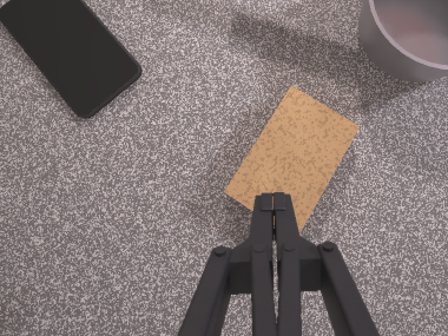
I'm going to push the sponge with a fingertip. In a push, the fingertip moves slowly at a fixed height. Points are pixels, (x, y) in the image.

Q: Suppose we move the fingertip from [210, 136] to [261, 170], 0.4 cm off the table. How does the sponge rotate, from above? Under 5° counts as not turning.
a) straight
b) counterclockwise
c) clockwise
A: b
